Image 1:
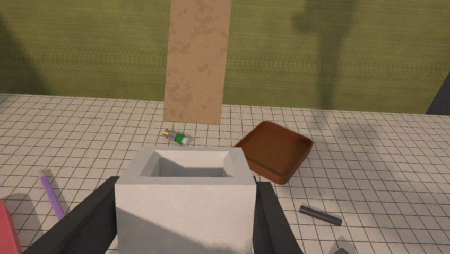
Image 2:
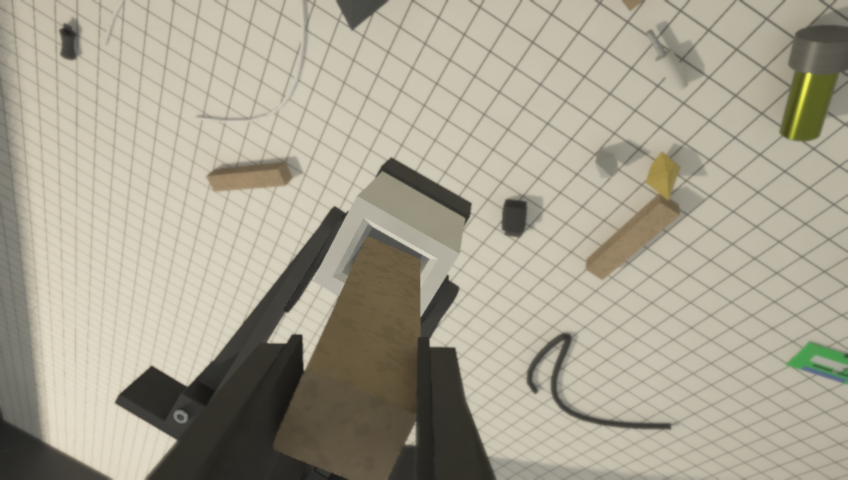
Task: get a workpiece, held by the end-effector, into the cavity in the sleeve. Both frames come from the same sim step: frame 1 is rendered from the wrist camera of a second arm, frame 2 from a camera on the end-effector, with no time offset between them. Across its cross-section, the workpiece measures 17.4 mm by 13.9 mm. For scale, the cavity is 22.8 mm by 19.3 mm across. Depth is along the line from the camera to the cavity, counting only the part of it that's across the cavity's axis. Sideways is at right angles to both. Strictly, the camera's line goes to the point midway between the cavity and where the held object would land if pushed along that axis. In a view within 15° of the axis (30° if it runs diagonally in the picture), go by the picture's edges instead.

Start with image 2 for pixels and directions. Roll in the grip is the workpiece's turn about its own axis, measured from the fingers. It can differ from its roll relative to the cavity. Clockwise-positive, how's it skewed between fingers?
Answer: +23°
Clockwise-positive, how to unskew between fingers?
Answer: -23°
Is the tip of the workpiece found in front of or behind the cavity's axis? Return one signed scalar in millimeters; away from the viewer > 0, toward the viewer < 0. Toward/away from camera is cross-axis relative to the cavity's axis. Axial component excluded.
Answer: -5.2
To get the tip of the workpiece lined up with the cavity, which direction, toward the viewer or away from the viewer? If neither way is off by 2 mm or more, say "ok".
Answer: away
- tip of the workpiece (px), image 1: (191, 121)
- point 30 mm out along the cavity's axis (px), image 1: (191, 66)
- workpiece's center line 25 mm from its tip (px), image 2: (377, 295)
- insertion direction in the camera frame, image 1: [-0.04, 0.97, 0.23]
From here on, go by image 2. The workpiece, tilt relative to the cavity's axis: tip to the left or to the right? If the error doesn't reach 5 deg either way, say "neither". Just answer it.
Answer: neither
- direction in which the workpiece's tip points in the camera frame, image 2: [0.00, -0.23, 0.97]
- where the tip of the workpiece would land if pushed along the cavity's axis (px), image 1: (190, 156)
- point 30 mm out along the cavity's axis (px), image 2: (363, 307)
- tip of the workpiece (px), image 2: (384, 268)
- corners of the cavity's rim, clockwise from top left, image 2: (366, 225), (429, 261), (401, 308), (340, 274)
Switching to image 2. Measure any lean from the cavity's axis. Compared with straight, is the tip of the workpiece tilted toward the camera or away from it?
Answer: The tip is tilted 7° away from the camera.
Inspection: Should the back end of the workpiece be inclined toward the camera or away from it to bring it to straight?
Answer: The back end should be inclined 7° away from the camera.
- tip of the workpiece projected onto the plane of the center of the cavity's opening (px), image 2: (391, 254)
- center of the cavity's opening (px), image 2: (384, 267)
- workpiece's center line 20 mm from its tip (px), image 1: (196, 59)
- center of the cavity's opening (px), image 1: (190, 162)
